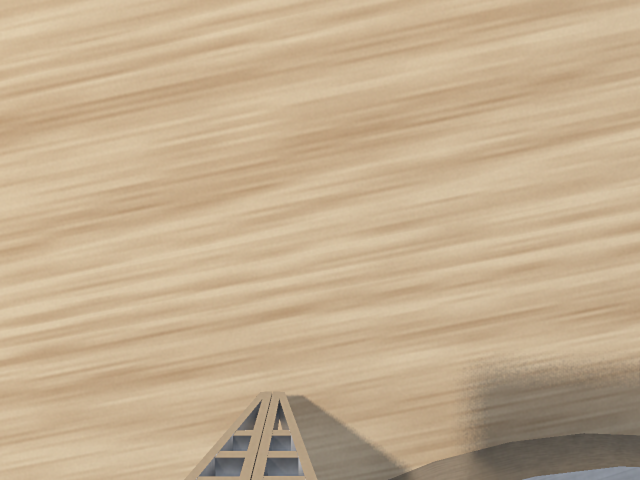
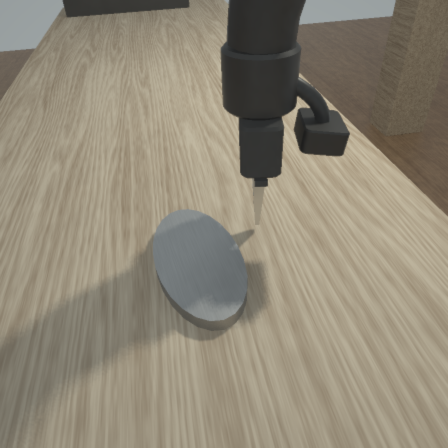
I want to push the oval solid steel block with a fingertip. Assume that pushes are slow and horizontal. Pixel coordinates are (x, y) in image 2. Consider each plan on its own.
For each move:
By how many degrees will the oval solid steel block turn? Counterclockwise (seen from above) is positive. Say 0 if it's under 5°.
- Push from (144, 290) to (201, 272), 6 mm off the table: 17
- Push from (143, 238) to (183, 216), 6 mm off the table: -15
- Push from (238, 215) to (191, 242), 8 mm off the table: 18
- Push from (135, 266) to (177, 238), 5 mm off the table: -21
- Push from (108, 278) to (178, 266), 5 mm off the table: 0
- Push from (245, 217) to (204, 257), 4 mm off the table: 0
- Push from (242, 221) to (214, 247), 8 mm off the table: 0
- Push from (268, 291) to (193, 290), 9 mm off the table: -25
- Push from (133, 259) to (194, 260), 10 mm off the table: 0
